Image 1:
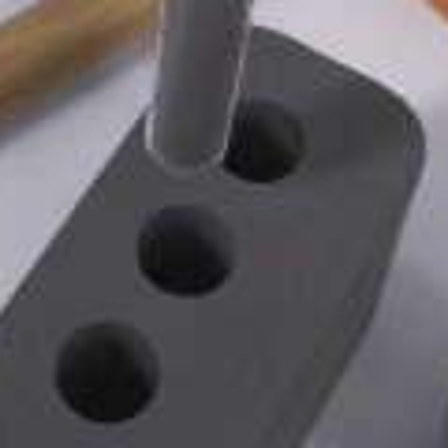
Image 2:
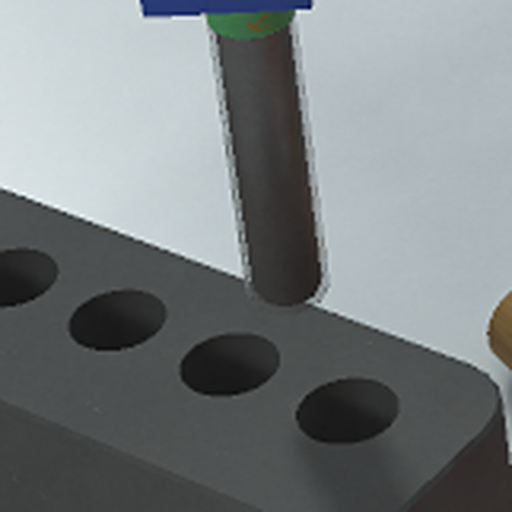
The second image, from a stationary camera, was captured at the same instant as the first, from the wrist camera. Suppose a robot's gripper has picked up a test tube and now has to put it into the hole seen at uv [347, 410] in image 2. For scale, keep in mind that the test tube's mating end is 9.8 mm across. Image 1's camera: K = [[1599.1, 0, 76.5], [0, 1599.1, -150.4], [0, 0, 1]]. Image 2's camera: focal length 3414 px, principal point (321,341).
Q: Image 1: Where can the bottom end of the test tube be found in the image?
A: (185,144)

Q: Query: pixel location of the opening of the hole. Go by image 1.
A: (257,140)

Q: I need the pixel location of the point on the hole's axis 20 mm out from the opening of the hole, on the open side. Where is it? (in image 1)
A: (271,54)

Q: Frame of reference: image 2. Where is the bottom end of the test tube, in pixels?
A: (288,290)

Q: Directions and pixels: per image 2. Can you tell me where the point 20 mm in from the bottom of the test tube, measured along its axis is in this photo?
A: (270,156)

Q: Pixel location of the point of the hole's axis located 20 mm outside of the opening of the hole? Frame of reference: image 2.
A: (325,275)

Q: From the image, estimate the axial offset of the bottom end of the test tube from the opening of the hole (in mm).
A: 10 mm

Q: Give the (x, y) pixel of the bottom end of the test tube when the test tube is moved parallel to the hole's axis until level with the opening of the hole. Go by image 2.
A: (300,360)

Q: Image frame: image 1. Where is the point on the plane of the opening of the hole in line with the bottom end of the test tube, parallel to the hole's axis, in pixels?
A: (181,186)

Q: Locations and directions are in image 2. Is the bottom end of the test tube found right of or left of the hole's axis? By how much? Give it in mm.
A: Left, 5 mm

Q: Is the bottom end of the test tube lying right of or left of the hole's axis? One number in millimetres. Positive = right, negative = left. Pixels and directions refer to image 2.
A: -5

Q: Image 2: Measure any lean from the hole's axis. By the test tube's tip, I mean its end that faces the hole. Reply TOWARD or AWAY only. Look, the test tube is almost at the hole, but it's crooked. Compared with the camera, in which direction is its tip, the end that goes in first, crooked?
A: AWAY

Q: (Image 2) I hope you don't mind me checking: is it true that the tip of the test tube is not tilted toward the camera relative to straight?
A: Yes

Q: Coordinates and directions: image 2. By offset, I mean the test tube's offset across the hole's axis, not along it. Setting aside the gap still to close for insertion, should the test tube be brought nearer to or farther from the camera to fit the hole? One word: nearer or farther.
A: nearer

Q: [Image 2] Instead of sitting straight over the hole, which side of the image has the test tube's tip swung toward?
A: Left

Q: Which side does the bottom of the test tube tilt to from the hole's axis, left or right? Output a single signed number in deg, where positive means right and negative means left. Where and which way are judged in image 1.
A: -2

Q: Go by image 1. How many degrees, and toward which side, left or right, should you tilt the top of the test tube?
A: 2 degrees, left
